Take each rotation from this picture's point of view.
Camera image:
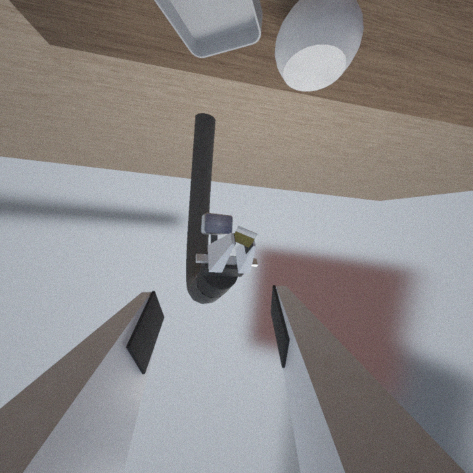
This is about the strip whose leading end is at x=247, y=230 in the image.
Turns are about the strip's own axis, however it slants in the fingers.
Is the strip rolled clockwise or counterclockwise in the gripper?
Clockwise
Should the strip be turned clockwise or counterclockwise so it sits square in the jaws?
Counterclockwise
